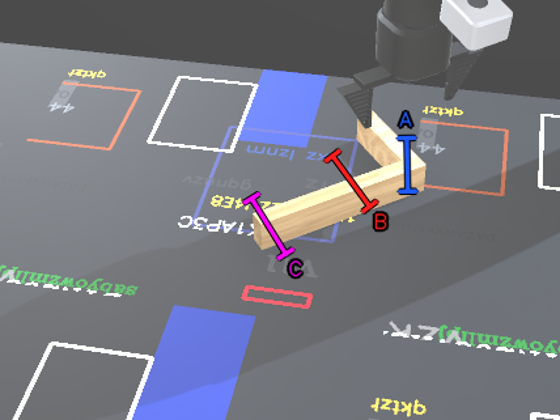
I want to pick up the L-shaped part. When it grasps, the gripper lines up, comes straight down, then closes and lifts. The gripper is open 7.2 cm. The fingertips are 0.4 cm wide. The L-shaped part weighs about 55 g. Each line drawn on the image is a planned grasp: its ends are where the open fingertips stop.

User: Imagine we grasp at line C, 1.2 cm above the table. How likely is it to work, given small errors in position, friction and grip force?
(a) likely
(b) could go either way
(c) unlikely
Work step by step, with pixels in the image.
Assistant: Open fingertips: [251, 198] and [285, 253]
Way in: clear.
The fingers overlap it by 1.6 cm from their tips.
Width at the pads: 1.3 cm
Once gripped, the pads press on it head-on.
Weight: about 55 g
Center of mass: [356, 183], 8.9 cm horizontally from the middle of where it's gripped
The pads can hold that.
Answer: a
